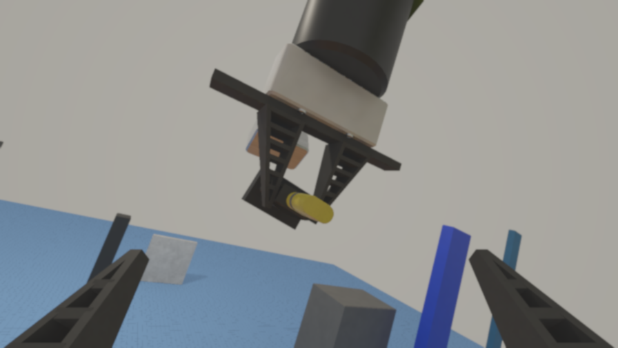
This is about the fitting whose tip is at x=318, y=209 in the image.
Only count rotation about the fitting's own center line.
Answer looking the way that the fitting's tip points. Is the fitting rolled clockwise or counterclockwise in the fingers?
Counterclockwise
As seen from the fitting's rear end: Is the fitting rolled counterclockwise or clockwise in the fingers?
Counterclockwise
